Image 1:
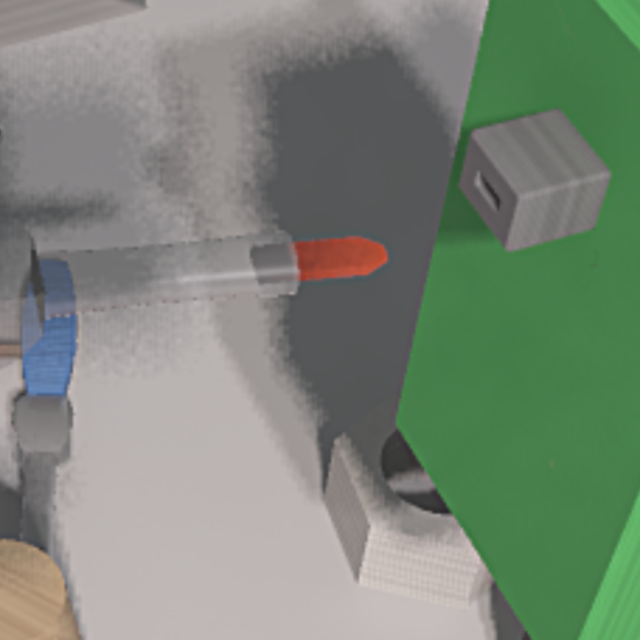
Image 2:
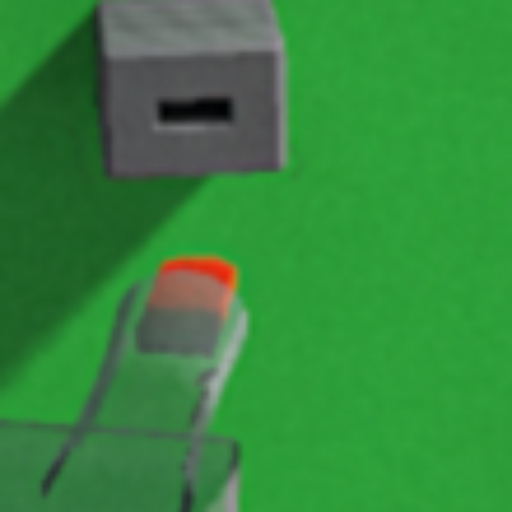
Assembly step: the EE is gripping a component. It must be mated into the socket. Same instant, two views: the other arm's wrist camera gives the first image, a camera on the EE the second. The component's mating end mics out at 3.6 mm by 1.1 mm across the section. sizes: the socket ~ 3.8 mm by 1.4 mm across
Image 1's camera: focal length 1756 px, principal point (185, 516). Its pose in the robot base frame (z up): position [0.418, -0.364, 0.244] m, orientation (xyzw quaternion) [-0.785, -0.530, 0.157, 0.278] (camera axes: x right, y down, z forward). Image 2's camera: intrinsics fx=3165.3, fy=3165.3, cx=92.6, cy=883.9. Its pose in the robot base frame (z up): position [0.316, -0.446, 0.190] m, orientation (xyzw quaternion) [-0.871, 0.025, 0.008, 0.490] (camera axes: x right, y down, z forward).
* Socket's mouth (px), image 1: (487, 192)
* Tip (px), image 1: (385, 253)
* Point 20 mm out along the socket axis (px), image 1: (278, 247)
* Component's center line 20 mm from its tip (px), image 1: (161, 274)
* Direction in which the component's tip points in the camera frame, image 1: [0.97, -0.12, 0.21]
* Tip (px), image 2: (203, 263)
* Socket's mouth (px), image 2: (194, 113)
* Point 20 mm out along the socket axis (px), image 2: (222, 251)
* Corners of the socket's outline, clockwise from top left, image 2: (155, 101), (232, 98), (232, 124), (156, 128)
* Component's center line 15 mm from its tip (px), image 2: (165, 367)
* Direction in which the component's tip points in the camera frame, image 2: [0.14, -0.48, 0.87]
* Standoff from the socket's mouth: 9.2 mm
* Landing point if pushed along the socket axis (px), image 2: (191, 199)
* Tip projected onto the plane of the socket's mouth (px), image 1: (477, 228)

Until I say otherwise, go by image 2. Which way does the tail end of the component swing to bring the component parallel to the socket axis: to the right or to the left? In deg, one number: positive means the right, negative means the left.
10

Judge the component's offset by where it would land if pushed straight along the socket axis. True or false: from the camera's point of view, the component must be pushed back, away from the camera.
False

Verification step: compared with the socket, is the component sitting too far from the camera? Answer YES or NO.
YES

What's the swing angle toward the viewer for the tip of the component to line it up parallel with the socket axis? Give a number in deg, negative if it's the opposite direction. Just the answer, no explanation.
4

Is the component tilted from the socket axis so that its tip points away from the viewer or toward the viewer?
Away

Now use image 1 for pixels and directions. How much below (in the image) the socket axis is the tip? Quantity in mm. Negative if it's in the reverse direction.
2.8

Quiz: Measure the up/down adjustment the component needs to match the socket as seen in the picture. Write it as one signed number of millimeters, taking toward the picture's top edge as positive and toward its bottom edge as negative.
+2.8 mm

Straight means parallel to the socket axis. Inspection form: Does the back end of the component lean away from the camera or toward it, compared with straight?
The back end leans 5° away from the camera.
